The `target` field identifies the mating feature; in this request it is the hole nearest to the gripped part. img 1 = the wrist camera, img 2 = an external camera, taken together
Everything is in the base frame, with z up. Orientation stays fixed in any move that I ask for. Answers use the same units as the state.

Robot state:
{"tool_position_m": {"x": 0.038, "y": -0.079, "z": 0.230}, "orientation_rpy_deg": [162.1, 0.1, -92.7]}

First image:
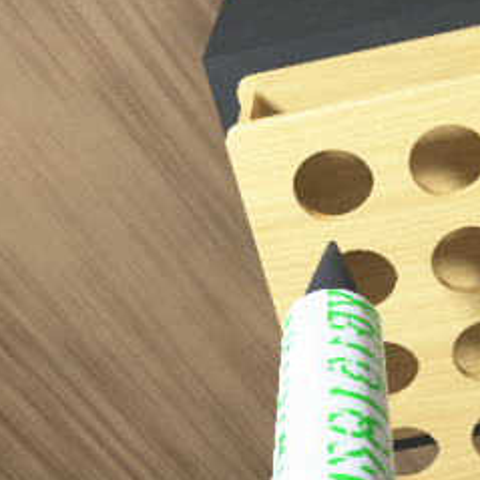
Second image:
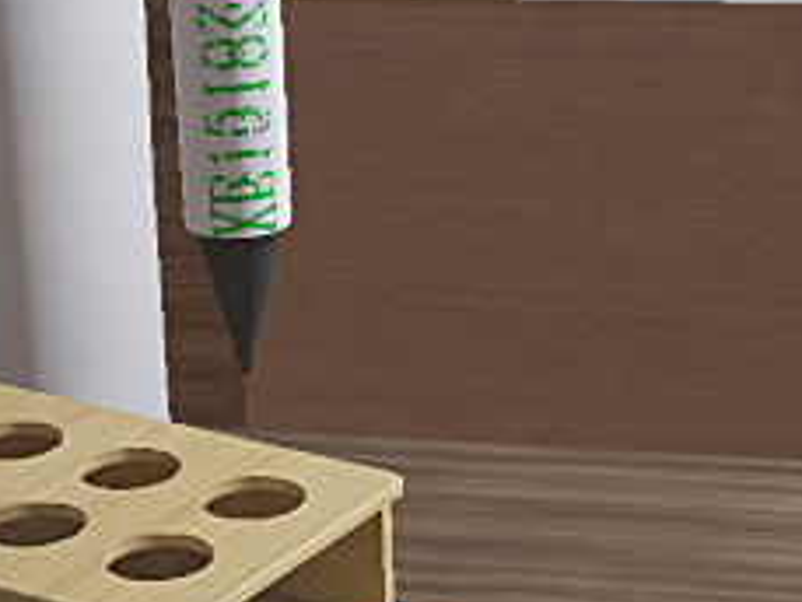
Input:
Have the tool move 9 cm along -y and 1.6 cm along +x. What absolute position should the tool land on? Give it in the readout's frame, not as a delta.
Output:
{"x": 0.054, "y": -0.169, "z": 0.230}

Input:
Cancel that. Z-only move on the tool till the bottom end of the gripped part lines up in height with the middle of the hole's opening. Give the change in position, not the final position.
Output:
{"x": 0.000, "y": 0.000, "z": -0.025}
